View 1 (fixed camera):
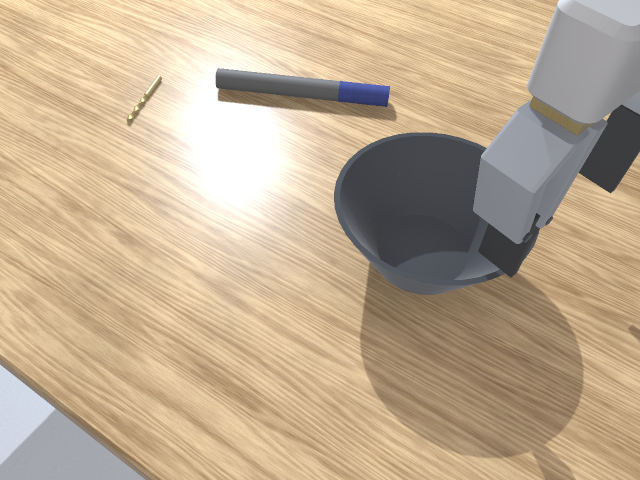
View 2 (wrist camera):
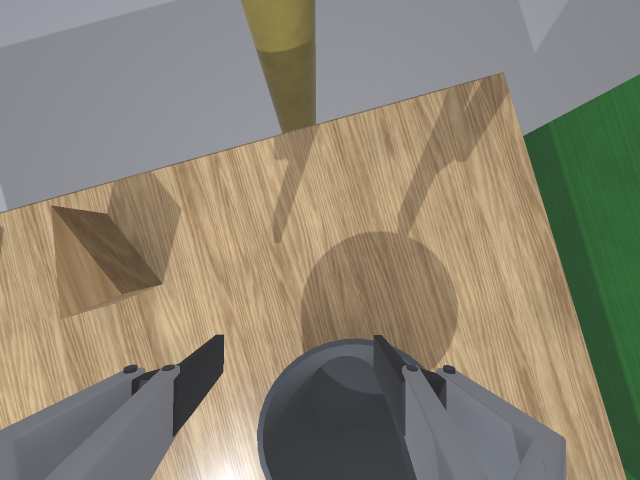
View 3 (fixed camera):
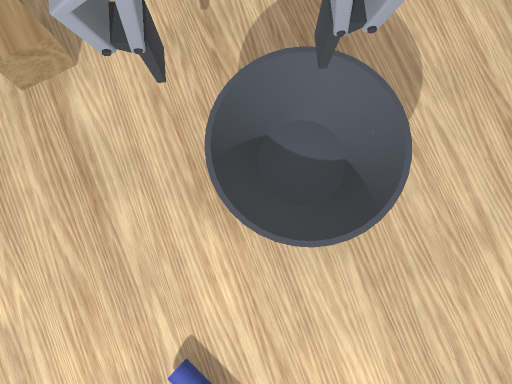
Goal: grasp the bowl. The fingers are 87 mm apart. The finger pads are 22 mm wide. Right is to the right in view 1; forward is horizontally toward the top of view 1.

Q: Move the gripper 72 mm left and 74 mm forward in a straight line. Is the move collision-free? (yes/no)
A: yes
